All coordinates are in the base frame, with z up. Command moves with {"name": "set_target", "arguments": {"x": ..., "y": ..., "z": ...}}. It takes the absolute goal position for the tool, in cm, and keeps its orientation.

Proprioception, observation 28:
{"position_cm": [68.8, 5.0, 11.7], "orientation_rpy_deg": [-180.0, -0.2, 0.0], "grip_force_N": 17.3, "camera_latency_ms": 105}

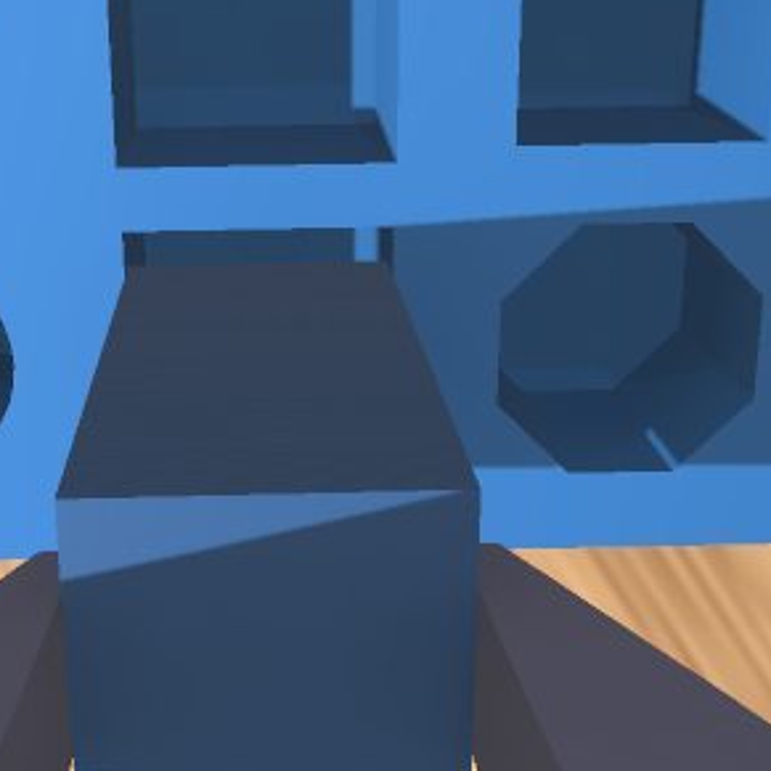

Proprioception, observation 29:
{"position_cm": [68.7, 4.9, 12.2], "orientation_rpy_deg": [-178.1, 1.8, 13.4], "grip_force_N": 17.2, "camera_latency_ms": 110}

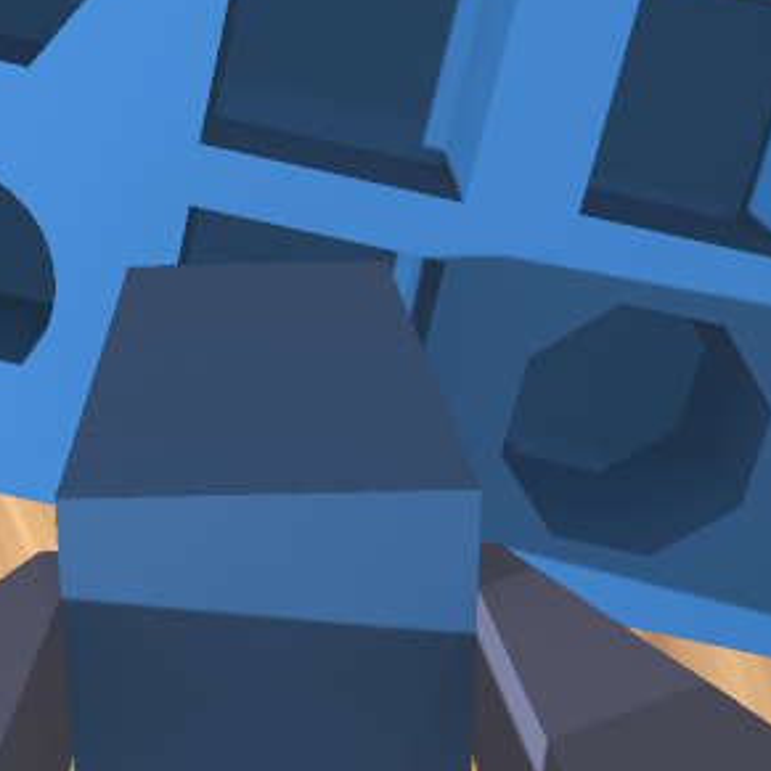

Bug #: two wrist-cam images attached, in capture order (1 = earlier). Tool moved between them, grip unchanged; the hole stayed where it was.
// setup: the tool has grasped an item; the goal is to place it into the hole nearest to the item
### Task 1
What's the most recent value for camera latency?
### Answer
110 ms
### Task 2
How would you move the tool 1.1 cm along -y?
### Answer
{"name": "set_target", "arguments": {"x": 68.7, "y": 3.8, "z": 12.2}}
